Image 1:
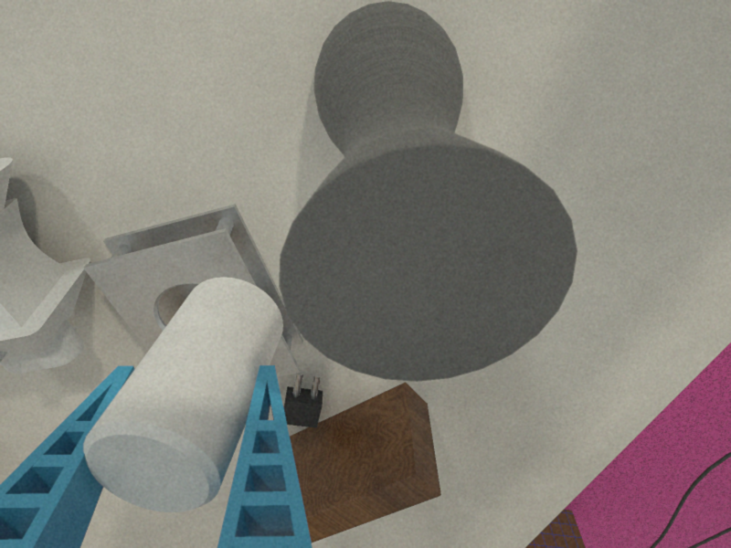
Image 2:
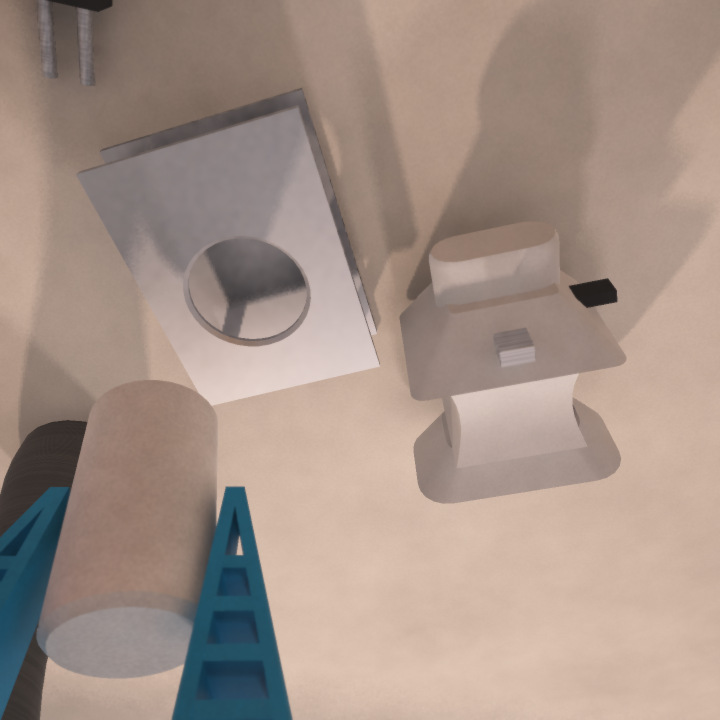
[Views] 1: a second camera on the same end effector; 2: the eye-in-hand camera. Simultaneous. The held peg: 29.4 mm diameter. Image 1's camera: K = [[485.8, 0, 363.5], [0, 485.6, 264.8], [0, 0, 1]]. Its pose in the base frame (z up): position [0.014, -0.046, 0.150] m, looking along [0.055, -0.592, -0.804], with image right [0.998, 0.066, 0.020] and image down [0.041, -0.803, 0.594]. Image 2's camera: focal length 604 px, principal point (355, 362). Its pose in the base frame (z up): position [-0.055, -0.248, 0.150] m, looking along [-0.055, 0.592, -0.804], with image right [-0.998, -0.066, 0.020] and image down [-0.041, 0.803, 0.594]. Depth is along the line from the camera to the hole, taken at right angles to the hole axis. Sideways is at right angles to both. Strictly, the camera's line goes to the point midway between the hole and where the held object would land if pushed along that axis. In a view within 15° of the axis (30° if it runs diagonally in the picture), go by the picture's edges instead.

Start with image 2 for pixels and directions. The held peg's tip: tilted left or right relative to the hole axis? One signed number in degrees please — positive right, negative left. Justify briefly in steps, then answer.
Tip at (155, 420)
50 mm back along its center line: (130, 620)
If it were straight, that would be at (85, 612)
The difference has a component of 45.7 px right
At about 5.9 px/mm, that's 45.7 / 5.9 = 7.7 mm
Its rear end leans asin(7.7 / 50) = 9° that way, so its tip points left
Answer: -9
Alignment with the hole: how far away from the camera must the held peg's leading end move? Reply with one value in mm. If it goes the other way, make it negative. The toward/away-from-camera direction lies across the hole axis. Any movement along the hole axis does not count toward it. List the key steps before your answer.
Image 2: tip at (155, 420), hole at (247, 294)
Image 1: tip at (236, 314), hole at (198, 317)
Let g be the gap along the axis, d the offset away from image 2's camera, and s the offset to the right in image 2
s ≈ -11.9 mm
In image 2 it looks 34.8 mm out along the axis: 0.52 g + 0.85 d + 0.06 s = 34.8
In image 1 it looks -4.1 mm out along the axis: 0.71 g - 0.7 d + 0.04 s = -4.1
Solving: g = 22.5 mm, d = 28.0 mm
Answer: -28.0
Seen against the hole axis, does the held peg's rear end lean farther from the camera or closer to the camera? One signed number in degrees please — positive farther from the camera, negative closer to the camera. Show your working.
If it were straight, the held peg would be seen about 45° from end-on
It's seen about 46° from end-on
Its rear end leans 46 - 45 = 1° farther from the camera, so its tip points closer to the camera
Answer: 1
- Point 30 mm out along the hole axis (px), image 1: (174, 382)
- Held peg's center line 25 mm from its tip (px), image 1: (204, 374)
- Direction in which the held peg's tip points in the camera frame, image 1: [0.12, -0.53, 0.84]
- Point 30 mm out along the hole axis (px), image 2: (229, 366)
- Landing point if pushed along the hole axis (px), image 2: (176, 364)
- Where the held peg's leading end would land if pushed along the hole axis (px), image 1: (249, 269)
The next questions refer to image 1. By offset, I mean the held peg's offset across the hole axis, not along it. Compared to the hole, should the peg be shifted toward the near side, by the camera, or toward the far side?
Toward the far side, 28.2 mm.
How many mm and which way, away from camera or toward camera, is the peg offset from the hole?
28.2 mm toward the camera.
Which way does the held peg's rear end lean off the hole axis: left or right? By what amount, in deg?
9° left
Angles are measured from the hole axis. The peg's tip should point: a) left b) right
a
